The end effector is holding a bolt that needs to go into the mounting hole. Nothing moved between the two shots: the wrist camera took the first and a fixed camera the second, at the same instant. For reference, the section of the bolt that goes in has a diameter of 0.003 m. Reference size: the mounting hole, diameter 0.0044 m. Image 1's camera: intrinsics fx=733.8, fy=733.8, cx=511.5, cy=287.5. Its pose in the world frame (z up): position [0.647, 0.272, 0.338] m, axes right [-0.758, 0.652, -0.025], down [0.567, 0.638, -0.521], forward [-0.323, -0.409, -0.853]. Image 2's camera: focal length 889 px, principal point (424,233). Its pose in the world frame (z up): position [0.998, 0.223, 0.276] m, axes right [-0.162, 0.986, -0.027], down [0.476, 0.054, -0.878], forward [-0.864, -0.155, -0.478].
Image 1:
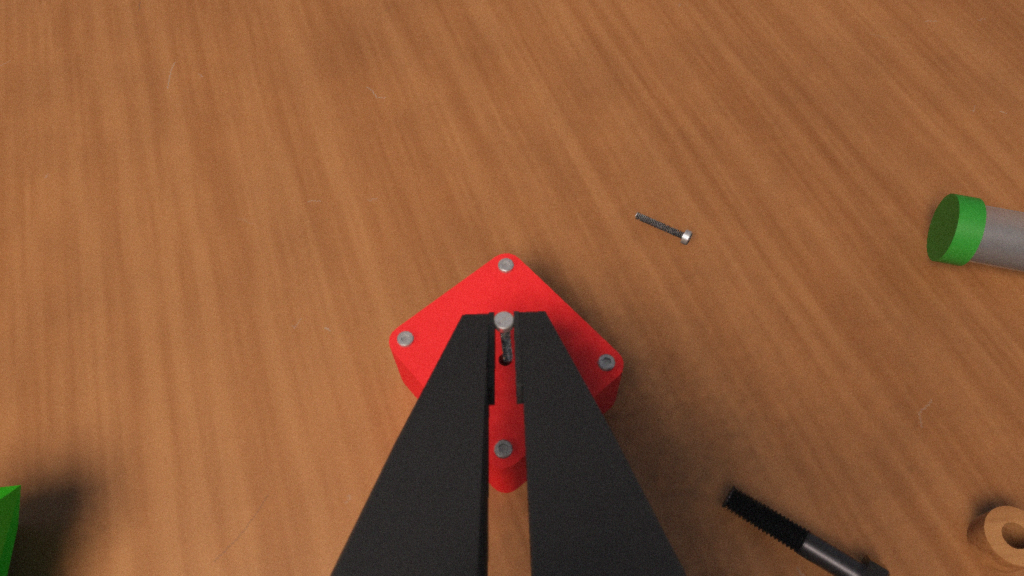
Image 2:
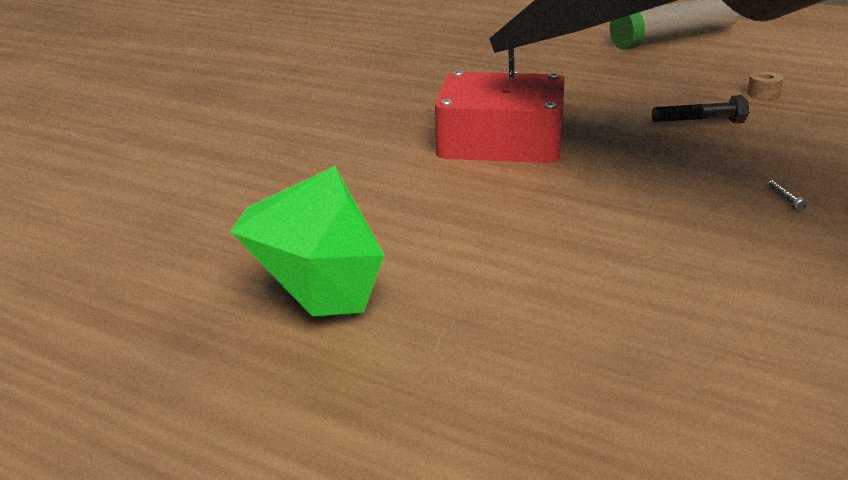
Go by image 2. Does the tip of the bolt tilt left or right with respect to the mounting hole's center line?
right
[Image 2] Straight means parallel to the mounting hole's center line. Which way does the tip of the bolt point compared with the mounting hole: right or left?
Right
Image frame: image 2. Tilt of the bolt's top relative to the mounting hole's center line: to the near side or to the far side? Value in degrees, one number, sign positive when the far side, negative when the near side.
1
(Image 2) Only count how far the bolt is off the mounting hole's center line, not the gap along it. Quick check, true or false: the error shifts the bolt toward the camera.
True
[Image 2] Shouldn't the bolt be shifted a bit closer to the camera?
No
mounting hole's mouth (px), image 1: (505,359)
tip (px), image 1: (507,357)
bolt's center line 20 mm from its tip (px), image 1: (504,324)
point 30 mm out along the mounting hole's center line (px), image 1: (501,312)
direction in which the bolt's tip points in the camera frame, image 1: [0.04, 0.55, 0.83]
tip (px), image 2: (511,79)
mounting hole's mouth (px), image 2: (506,91)
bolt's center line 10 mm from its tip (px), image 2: (511,58)
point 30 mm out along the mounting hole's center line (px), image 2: (507,30)
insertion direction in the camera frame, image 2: [0.03, 0.88, 0.48]
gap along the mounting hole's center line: 6.8 mm
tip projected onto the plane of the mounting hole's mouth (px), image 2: (511,92)
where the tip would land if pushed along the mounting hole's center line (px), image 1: (508,367)
